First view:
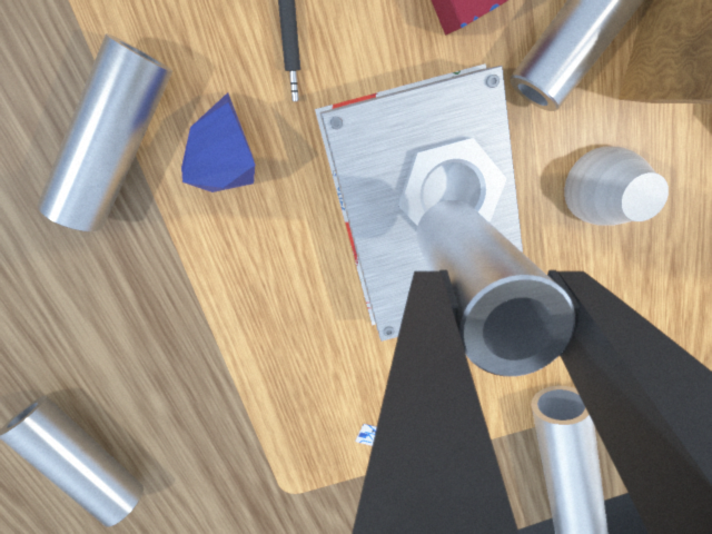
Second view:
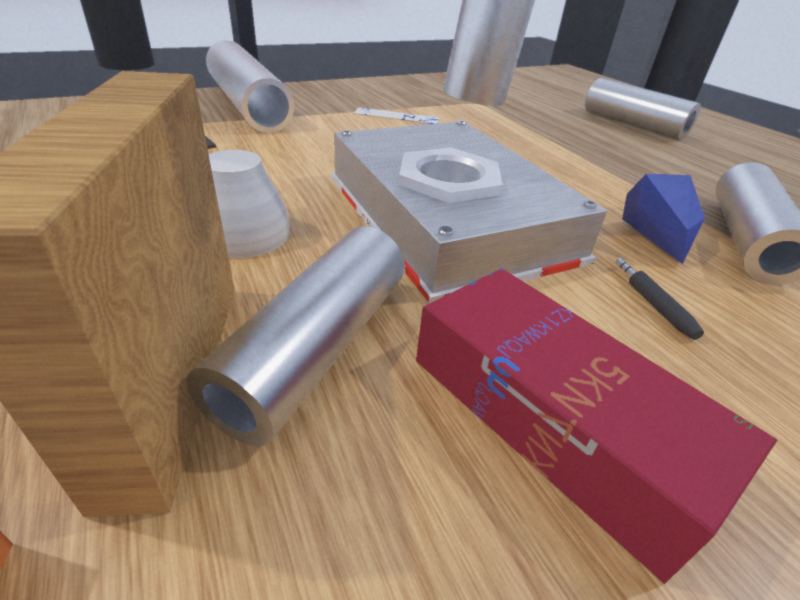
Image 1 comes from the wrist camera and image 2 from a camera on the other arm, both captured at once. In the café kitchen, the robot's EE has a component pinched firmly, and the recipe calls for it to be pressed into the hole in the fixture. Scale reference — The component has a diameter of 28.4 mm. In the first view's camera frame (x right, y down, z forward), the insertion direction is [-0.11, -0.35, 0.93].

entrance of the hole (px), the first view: (453, 193)
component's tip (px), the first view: (449, 233)
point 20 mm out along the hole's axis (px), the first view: (467, 202)
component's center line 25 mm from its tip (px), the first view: (463, 252)
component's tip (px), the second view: (474, 95)
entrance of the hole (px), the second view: (450, 167)
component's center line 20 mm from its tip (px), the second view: (486, 46)
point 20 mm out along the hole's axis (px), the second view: (457, 124)
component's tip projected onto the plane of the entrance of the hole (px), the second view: (464, 158)
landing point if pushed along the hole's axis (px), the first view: (431, 216)

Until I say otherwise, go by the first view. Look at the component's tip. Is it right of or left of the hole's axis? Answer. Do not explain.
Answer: left

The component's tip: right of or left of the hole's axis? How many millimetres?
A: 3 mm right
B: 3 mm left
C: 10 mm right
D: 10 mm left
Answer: D

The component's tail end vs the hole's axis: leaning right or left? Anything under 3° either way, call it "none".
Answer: left

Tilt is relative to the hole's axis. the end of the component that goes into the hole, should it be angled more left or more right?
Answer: left

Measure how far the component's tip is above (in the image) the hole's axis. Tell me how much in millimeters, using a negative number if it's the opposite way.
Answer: -11
